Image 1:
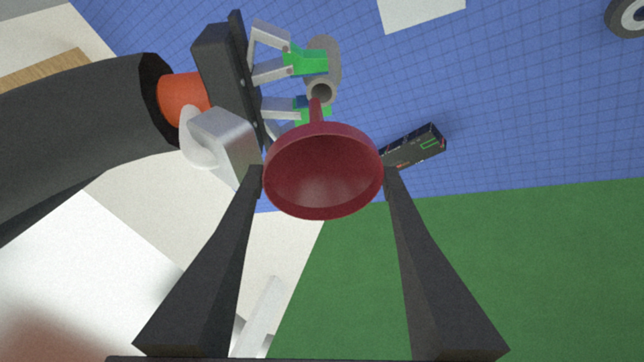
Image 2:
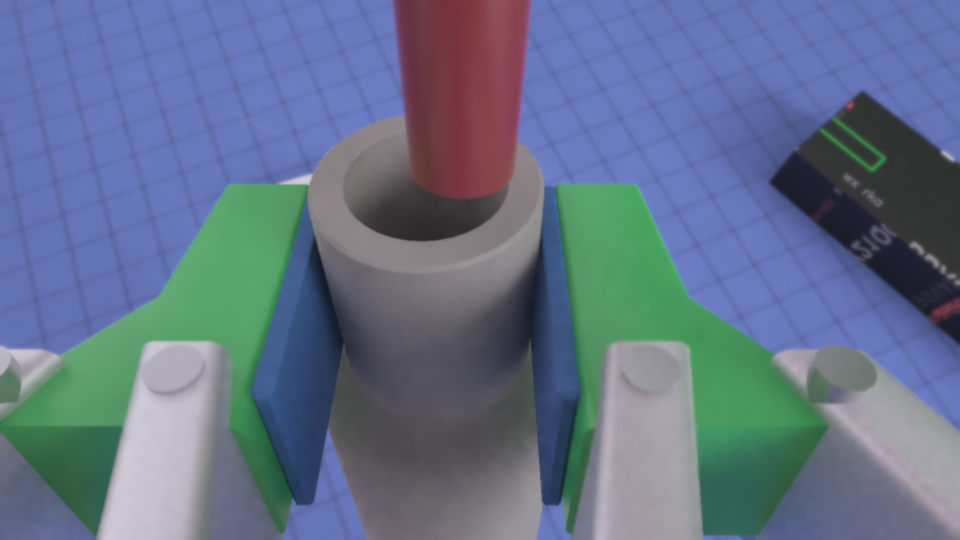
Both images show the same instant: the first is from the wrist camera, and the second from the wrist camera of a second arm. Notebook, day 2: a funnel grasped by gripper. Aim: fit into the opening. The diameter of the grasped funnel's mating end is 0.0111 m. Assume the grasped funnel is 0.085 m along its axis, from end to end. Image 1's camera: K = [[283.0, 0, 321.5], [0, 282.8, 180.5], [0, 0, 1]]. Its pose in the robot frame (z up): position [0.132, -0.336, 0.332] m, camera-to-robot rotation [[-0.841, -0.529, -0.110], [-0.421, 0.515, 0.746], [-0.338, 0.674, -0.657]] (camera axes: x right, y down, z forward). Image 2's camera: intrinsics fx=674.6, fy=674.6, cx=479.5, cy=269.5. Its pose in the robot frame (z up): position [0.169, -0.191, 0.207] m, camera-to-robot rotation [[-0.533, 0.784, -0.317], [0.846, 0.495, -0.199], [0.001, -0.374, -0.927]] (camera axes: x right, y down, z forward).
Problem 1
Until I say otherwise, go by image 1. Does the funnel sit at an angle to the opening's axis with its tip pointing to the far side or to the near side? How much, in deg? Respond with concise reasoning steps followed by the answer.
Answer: Tip at x=314, y=102
50 mm back along its center line: x=319, y=143
If it were straight, that would be at x=311, y=143
The difference has a component of 0.2 px to the far side
At about 1.32 px/mm, that's 0.2 / 1.32 = 0.2 mm
Its rear end leans asin(0.2 / 50) = 0° that way
Final answer: 0 degrees
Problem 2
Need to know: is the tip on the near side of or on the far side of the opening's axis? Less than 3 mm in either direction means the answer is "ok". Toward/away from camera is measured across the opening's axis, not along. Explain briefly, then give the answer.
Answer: Image 1: tip at x=314, y=102, opening at x=321, y=93
Image 2: tip at x=462, y=166, opening at x=426, y=181
Let g be the gap along the axis, d the offset away from image 1's camera, and s the offset to the right in image 1
s ≈ -4.9 mm
In image 1 it looks 6.9 mm out along the axis: 0.45 g + 0.89 d + 0.02 s = 6.9
In image 2 it looks 1.0 mm out along the axis: 0.75 g - 0.17 d + 0.64 s = 1.0
Solving: g = 6.5 mm, d = 4.6 mm
Final answer: Far side
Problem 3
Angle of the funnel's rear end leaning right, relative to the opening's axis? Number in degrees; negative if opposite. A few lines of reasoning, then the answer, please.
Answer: Tip at x=314, y=102
50 mm back along its center line: x=319, y=143
If it were straight, that would be at x=311, y=143
The difference has a component of 7.4 px right
At about 1.63 px/mm, that's 7.4 / 1.63 = 4.5 mm
Its rear end leans asin(4.5 / 50) = 5° that way, so its tip points left
Final answer: +5
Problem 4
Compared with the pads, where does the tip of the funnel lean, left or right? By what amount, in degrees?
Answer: 5 degrees left
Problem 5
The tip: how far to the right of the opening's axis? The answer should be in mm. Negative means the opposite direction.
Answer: -4.9
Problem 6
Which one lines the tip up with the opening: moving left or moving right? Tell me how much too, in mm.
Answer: 4.9 mm right
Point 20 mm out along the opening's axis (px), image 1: x=321, y=106
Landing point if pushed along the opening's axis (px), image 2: x=463, y=221
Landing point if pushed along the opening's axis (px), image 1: x=314, y=98
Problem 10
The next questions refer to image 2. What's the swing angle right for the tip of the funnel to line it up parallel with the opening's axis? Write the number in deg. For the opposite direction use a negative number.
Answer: +1
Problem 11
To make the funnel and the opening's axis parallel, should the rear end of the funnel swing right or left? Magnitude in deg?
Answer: 1 degree left
